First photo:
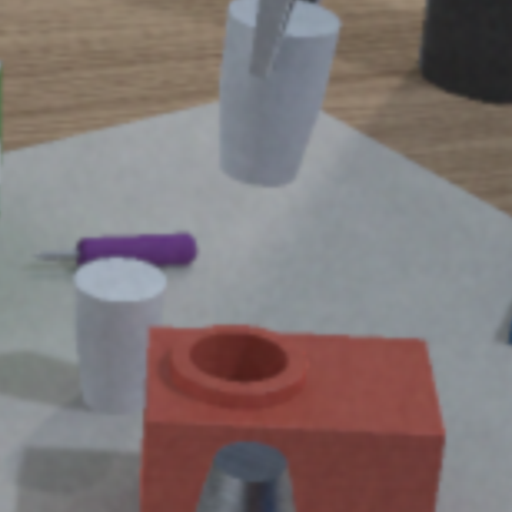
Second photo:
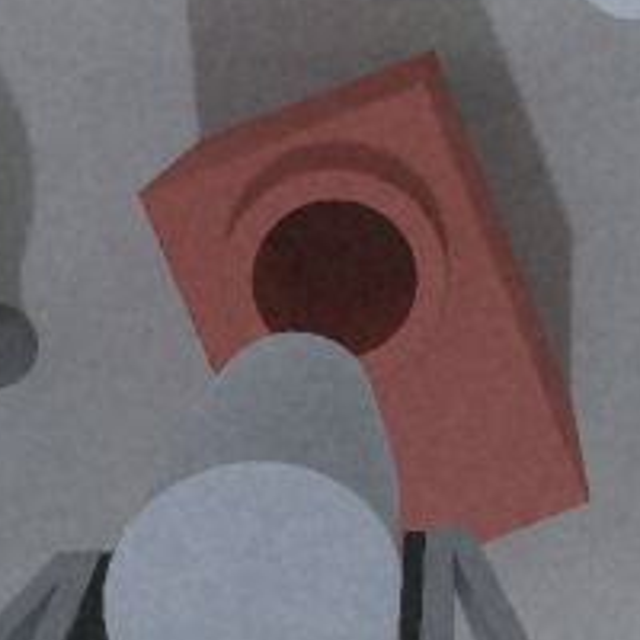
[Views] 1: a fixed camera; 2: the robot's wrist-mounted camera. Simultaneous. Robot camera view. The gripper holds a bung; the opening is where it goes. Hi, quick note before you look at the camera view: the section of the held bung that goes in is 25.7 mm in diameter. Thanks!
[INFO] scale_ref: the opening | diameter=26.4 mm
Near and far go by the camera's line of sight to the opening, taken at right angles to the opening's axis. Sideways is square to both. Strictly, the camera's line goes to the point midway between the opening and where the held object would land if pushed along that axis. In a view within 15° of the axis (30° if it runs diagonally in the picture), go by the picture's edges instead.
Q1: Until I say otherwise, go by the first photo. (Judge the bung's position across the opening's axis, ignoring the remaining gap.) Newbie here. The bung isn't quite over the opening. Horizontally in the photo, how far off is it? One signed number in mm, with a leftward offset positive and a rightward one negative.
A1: -0.9 mm

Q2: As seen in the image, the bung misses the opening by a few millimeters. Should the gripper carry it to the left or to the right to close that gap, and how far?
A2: To the left, 0.9 mm

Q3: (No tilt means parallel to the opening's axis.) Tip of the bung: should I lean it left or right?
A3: Right.
